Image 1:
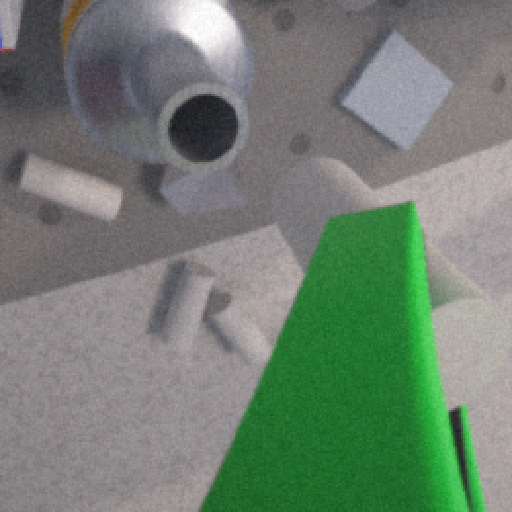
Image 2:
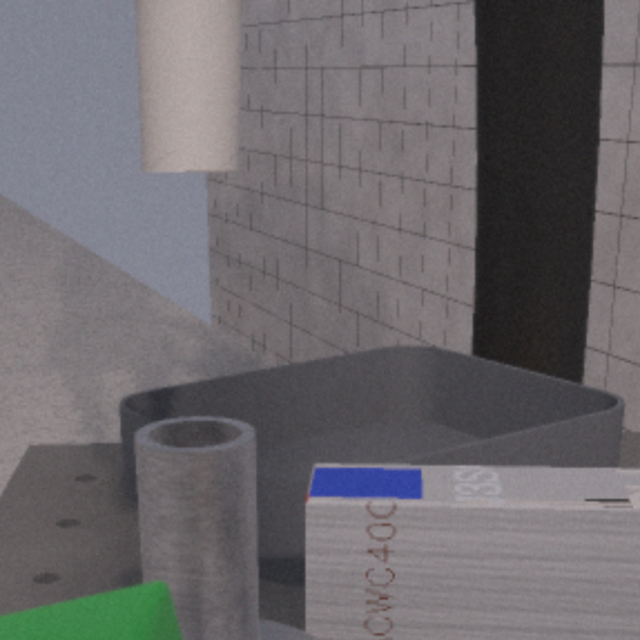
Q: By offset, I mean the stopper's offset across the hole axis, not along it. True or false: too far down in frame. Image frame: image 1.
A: False
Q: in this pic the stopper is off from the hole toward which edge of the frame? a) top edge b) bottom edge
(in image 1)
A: a
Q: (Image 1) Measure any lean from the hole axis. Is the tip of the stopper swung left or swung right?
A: It's swung right.
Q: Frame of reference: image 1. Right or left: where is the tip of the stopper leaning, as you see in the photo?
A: right
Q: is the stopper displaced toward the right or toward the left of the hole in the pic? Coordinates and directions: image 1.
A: toward the right
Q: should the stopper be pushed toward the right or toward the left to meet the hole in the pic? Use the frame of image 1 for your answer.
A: toward the left
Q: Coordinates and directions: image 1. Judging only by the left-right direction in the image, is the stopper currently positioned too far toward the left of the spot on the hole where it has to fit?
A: No
